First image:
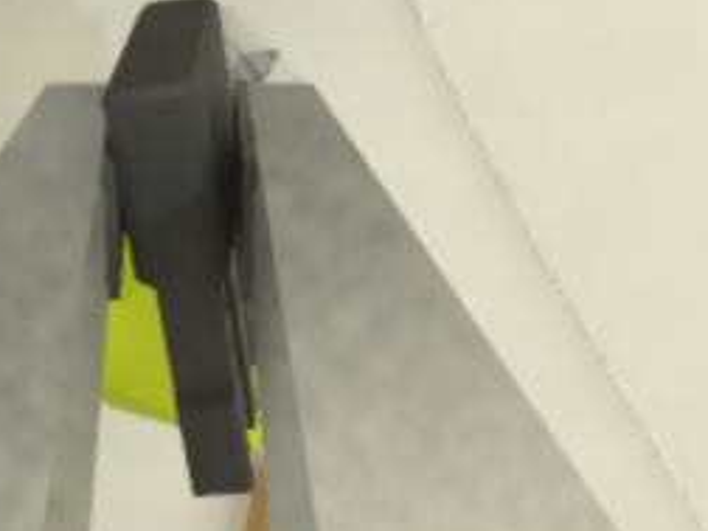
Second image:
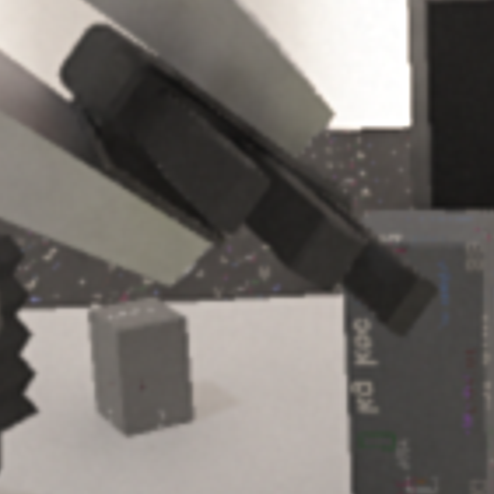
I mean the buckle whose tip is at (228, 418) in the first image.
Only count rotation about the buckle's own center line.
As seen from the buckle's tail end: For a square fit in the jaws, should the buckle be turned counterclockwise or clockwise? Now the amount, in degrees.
5 deg counterclockwise
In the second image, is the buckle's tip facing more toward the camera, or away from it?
Toward
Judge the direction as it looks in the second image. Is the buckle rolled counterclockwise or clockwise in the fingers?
Counterclockwise
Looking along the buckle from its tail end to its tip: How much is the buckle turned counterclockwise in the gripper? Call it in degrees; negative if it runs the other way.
-5
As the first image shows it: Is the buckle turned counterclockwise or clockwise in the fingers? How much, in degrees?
5 deg clockwise
